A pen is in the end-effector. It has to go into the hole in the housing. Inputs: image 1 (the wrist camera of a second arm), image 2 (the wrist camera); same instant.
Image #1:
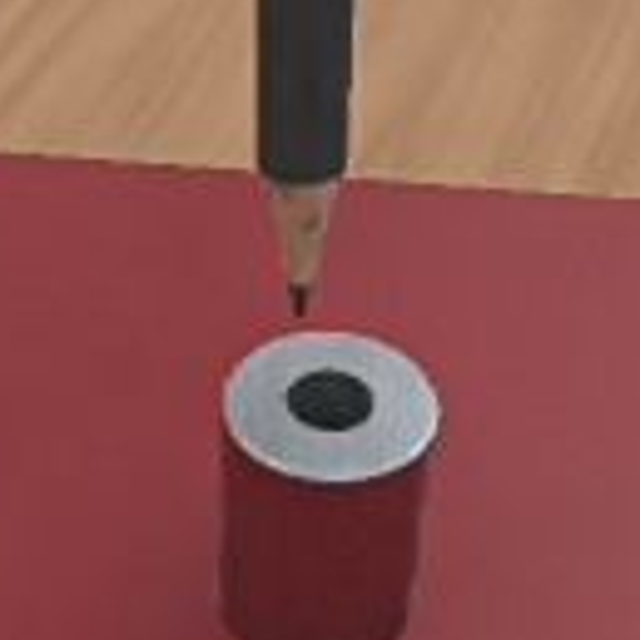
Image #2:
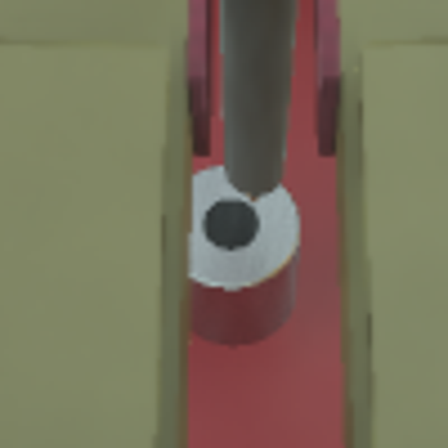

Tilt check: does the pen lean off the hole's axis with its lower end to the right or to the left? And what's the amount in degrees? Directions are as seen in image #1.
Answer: 2° right
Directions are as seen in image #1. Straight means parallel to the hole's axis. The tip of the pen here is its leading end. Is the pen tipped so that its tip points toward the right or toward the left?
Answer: Its tip points toward the right.
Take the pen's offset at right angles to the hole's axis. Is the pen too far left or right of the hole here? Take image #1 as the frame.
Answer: left
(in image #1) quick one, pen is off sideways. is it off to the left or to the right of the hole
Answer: to the left
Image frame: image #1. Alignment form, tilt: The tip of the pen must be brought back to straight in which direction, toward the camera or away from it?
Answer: The tip must be brought back 7° away from the camera.
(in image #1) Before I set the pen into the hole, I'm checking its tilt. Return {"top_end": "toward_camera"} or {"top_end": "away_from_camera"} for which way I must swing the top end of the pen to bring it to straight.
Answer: {"top_end": "toward_camera"}
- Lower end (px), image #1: (299,315)
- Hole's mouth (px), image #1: (330,400)
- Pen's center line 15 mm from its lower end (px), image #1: (301,158)
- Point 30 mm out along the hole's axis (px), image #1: (354,118)
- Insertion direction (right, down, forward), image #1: [-0.03, 0.68, 0.74]
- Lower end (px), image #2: (253,200)
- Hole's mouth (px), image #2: (230,224)
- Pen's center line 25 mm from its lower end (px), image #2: (255,143)
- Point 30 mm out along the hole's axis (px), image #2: (226,132)
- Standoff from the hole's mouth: 10 mm
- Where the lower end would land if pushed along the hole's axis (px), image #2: (254,227)
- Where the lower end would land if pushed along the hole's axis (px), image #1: (293,399)
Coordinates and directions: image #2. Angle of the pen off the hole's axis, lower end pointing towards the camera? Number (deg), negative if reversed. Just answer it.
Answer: -7
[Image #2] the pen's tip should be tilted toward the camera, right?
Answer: yes
